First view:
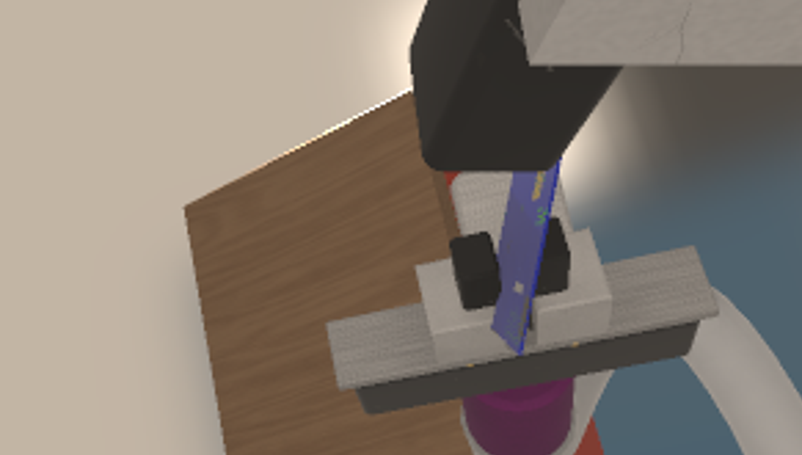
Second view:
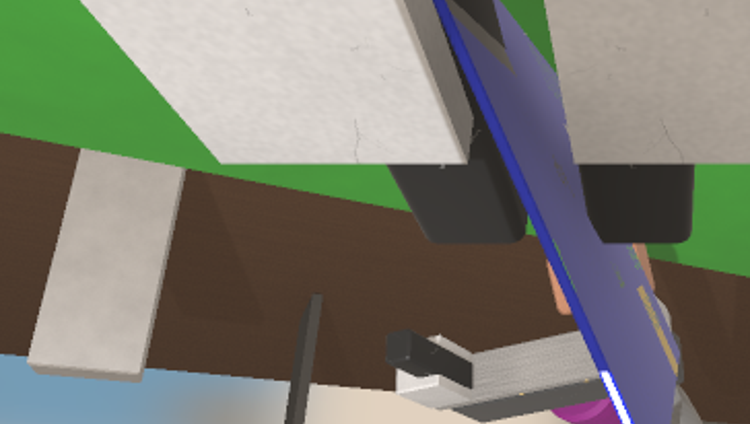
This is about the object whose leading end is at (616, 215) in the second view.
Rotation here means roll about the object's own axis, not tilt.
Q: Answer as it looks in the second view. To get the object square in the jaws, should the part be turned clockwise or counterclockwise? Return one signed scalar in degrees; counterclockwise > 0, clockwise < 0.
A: -23.9
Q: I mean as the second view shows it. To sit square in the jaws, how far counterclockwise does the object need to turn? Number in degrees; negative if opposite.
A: -23.9
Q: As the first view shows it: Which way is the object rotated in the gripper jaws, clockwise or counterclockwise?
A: clockwise
